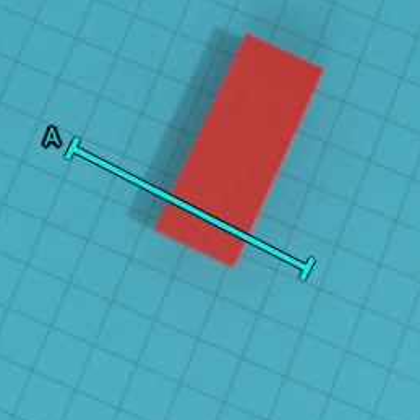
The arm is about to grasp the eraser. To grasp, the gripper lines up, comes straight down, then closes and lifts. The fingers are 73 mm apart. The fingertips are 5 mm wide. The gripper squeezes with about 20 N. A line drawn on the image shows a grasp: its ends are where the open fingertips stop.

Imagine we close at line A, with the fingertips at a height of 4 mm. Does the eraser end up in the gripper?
Yes
